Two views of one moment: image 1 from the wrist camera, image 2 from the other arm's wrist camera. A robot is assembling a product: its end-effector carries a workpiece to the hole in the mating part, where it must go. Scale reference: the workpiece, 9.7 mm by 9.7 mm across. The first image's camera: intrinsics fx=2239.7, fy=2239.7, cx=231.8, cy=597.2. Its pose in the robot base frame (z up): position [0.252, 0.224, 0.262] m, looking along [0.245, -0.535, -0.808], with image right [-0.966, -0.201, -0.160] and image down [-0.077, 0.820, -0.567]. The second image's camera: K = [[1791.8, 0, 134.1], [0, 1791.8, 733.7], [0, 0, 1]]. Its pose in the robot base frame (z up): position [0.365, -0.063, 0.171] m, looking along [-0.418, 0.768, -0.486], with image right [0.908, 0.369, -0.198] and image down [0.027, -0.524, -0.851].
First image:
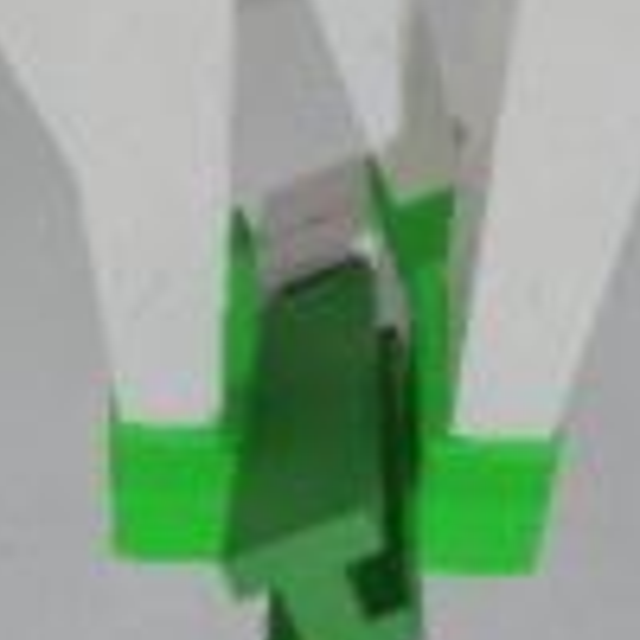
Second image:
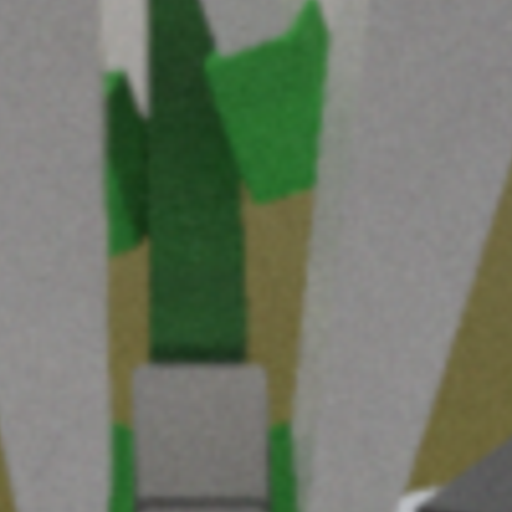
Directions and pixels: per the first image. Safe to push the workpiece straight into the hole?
Yes. It's lined up and straight, so push it straight in.

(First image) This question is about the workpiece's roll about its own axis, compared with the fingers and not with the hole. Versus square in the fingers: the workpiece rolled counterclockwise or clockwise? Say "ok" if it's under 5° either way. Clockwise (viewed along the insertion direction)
Counterclockwise
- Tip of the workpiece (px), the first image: (333, 333)
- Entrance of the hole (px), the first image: (334, 323)
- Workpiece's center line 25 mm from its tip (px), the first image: (330, 411)
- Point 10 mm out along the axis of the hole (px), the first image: (333, 352)
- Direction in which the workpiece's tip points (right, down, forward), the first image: [0.05, -0.36, 0.93]
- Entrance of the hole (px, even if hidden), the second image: (197, 406)
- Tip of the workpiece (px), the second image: (197, 376)
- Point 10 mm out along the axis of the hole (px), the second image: (196, 326)
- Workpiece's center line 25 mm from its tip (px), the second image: (193, 184)
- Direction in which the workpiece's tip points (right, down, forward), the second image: [0.00, 0.90, -0.43]
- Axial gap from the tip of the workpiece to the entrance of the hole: 3.7 mm
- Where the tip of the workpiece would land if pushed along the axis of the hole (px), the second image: (197, 406)
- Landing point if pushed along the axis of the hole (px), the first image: (333, 322)

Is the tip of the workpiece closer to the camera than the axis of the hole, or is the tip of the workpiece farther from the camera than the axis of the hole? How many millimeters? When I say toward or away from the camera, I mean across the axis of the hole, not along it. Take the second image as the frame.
0.1 mm closer

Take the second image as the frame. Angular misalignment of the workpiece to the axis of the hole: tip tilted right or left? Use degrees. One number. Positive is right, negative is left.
0

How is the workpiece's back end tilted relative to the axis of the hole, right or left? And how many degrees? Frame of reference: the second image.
0°
